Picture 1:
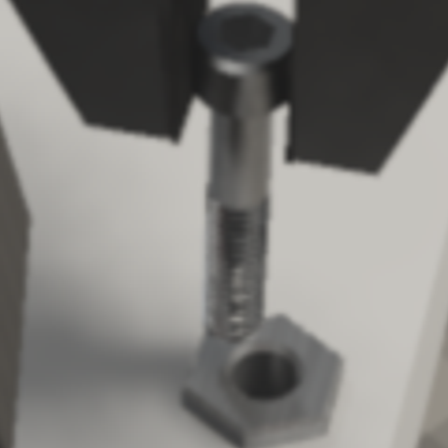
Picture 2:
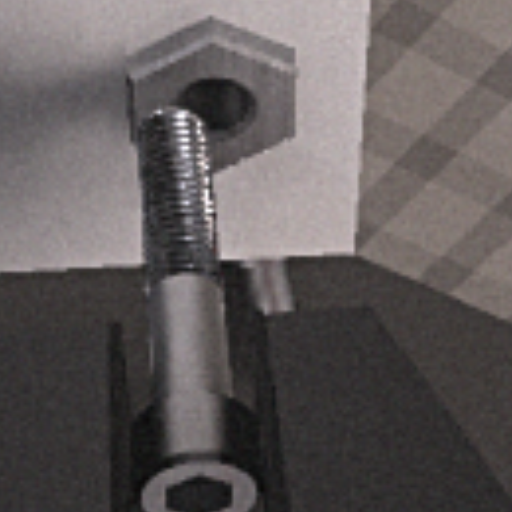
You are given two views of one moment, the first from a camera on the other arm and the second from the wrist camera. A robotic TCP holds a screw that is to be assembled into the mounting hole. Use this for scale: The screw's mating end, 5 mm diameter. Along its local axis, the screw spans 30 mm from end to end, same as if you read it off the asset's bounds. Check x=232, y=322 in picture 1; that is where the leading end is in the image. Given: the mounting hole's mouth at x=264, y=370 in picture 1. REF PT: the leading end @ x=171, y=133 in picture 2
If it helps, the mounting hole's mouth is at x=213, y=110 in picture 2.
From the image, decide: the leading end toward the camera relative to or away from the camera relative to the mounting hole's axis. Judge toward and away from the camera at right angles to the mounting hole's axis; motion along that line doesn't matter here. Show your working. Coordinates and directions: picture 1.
Picture 1: leading end at x=232, y=322, mounting hole at x=264, y=370
Picture 2: leading end at x=171, y=133, mounting hole at x=213, y=110
Let g be the gap along the axis, d the offset away from picture 1's camera, and s the offset to the right in picture 1
s ≈ -2.7 mm
In picture 1 it looks 3.7 mm out along the axis: 0.66 g + 0.75 d + 0.01 s = 3.7
In picture 2 it looks 1.3 mm out along the axis: 0.69 g - 0.72 d - 0.1 s = 1.3
Solving: g = 3.5 mm, d = 1.9 mm
Final answer: away
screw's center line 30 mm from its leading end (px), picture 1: x=245, y=37
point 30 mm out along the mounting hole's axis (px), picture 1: x=281, y=93
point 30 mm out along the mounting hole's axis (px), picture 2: x=246, y=454
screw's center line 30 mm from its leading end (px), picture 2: x=198, y=490
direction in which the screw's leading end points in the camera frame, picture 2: [-0.02, -0.77, 0.64]
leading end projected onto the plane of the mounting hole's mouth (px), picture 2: x=168, y=99
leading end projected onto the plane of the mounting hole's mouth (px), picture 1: x=231, y=351
